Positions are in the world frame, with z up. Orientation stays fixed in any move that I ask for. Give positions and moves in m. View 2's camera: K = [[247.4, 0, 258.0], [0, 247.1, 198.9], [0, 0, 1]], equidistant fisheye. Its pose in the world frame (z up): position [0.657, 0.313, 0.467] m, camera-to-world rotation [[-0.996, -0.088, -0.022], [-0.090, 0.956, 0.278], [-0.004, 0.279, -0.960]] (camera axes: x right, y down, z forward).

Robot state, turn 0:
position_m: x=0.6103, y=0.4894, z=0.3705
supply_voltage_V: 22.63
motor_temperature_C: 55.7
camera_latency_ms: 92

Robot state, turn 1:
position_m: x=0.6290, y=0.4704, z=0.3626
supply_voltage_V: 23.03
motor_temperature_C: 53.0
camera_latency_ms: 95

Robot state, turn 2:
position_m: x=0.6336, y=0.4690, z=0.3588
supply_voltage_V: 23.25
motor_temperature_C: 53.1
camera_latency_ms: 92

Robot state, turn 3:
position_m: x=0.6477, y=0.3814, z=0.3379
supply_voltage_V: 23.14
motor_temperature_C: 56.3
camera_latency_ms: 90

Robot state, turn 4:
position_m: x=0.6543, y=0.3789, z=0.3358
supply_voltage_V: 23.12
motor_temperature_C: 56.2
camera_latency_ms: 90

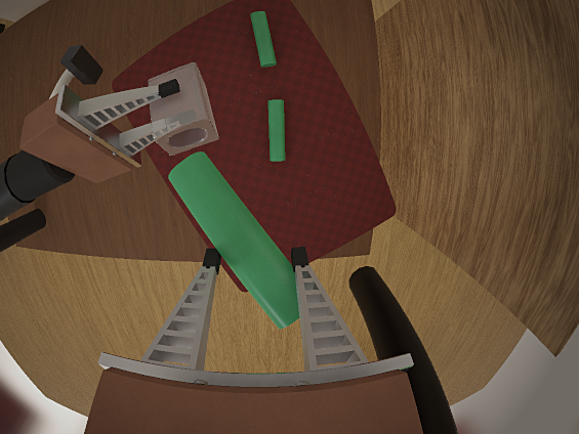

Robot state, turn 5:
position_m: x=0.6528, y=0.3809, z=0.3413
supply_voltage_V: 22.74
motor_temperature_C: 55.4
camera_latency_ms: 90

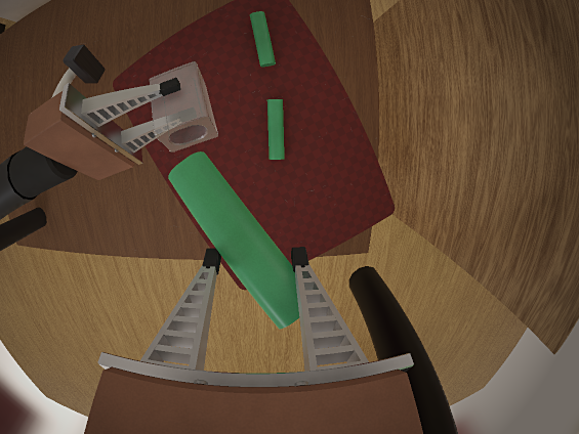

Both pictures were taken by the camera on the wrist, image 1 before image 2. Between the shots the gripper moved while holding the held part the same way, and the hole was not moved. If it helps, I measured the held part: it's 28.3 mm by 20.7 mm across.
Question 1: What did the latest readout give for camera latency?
90 ms
